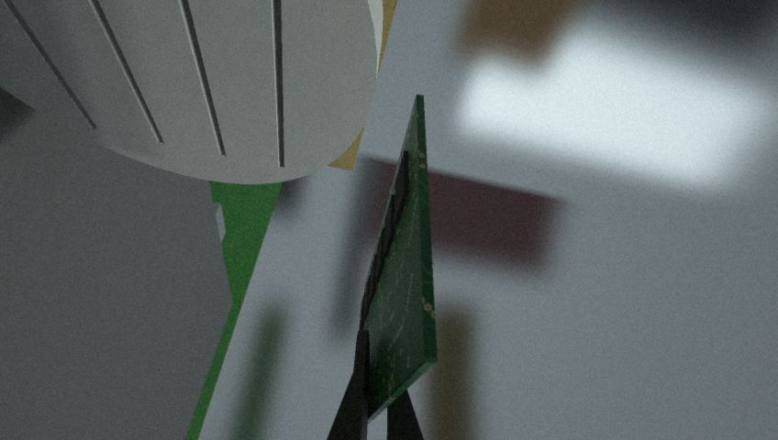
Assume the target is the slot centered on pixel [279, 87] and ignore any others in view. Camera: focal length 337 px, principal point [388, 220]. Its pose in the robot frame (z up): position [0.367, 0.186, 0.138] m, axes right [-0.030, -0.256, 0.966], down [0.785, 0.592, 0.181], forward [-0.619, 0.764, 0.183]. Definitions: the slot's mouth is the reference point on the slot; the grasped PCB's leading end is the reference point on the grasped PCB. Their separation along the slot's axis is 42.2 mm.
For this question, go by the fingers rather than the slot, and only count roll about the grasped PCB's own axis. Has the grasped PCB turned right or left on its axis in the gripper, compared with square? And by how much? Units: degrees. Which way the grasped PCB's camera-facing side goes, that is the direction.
10° right

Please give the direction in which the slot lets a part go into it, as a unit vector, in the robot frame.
[-0.99, -0.14, 0.00]

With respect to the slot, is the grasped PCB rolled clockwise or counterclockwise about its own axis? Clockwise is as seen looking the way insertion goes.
counterclockwise

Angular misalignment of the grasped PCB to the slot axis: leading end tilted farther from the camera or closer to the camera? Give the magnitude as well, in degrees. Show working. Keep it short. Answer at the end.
If it were straight, the grasped PCB would be seen about 60° from end-on
It's seen about 53° from end-on
Its rear end leans 60 - 53 = 7° closer to the camera, so its leading end points farther from the camera
So: 7° farther

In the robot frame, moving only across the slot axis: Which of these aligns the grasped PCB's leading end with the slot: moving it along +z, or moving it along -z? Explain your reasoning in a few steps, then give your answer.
Move right ≈ -41.9 mm, along [0.00, 0.03, 1.00]
Move farther from the camera ≈ -3.4 mm, along [-0.14, 0.99, -0.03]
z: -41.9 × 1.0 + -3.4 × -0.03 = -41.8 mm
So: -z

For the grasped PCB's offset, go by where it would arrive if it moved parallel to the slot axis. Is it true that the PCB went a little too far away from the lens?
Yes

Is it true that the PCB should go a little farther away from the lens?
No

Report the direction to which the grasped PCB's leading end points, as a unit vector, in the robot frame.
[-1.00, -0.01, 0.00]
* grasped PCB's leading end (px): [384, 221]
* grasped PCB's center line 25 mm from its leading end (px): [380, 294]
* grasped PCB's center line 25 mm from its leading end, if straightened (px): [378, 298]
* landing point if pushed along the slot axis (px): [392, 125]
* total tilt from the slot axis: 7°
